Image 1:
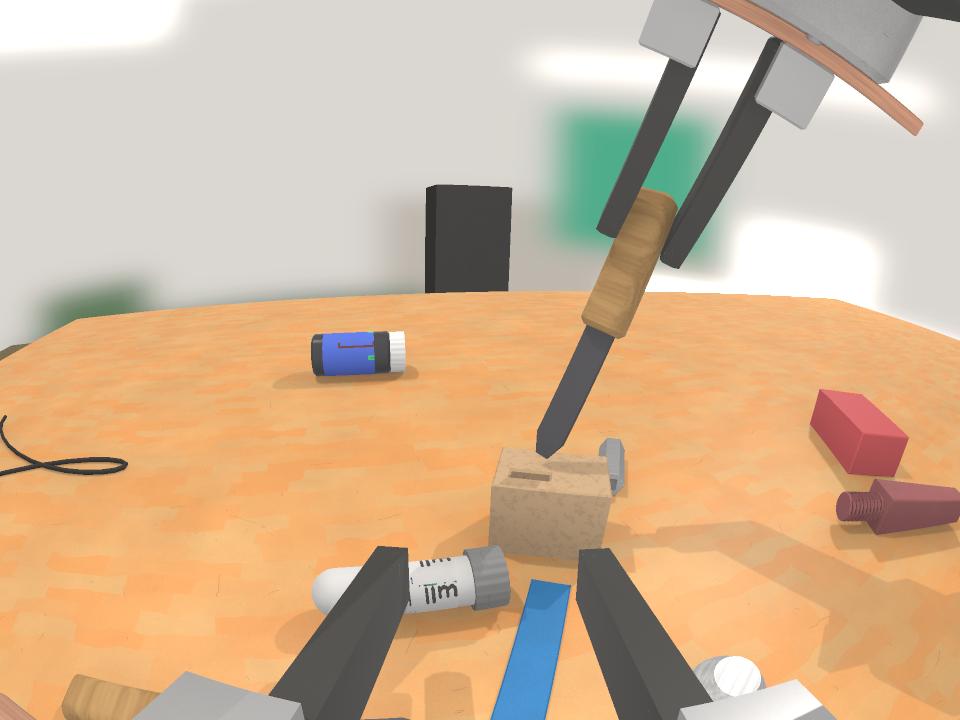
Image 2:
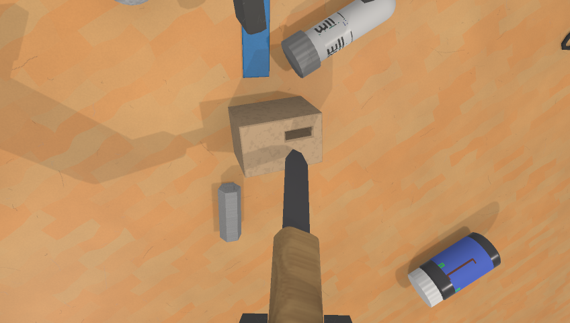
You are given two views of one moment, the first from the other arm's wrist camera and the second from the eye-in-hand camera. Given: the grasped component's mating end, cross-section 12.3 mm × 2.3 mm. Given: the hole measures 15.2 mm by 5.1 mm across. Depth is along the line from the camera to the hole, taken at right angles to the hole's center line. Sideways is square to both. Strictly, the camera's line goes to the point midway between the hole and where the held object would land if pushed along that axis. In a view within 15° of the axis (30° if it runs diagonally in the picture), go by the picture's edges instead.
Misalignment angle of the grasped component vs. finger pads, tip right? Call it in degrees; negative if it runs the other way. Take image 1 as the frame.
0.0
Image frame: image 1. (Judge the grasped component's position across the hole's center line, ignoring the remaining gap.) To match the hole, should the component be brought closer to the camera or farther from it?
Closer
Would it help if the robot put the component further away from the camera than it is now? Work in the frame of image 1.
No
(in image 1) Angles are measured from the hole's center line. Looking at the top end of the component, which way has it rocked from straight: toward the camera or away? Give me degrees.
Away from the camera, 13.9°
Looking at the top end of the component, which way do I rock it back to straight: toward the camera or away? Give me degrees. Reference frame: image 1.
Toward the camera, 13.9°
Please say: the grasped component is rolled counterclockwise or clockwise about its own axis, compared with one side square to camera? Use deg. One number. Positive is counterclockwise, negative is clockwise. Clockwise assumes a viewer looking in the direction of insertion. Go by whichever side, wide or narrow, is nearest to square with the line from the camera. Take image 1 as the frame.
-23.7
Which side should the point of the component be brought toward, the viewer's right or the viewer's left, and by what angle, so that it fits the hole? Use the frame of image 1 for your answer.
The viewer's right, 20.2°
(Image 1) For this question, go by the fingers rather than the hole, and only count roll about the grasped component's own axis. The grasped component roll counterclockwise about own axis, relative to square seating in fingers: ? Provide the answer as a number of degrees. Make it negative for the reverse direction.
-31.1
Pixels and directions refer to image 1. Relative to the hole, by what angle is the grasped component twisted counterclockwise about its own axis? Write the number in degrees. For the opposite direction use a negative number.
-31.1
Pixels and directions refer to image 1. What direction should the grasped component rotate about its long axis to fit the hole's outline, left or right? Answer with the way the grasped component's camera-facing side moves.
right
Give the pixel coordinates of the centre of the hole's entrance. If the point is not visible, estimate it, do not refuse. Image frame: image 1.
[530, 474]
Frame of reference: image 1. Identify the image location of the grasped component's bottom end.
[541, 455]
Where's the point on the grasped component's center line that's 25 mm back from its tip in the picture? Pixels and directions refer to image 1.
[568, 399]
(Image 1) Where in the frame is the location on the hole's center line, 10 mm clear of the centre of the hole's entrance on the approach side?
[532, 452]
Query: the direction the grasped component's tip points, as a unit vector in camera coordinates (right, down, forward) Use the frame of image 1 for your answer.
[-0.40, 0.91, 0.13]
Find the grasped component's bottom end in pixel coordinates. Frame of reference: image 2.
[296, 151]
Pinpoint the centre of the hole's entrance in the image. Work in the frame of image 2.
[299, 134]
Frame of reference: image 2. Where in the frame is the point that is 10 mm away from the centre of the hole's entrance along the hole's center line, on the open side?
[305, 141]
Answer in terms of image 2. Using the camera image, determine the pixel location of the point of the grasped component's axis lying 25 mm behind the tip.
[296, 185]
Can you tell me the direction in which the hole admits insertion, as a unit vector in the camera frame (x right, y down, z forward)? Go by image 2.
[-0.31, -0.44, 0.84]
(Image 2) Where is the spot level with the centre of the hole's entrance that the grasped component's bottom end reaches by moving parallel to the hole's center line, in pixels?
[293, 147]
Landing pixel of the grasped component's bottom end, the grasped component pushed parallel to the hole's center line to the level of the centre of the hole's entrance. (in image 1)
[540, 465]
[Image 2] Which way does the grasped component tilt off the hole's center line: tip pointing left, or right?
right
